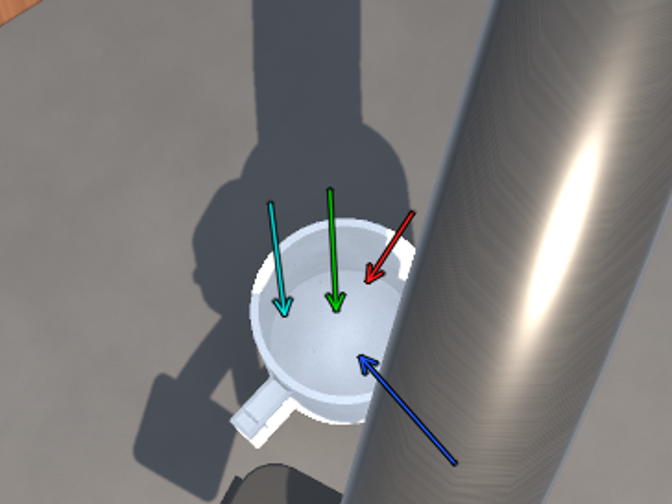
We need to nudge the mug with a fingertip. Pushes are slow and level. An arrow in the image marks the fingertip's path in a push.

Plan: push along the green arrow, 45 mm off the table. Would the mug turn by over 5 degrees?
No.
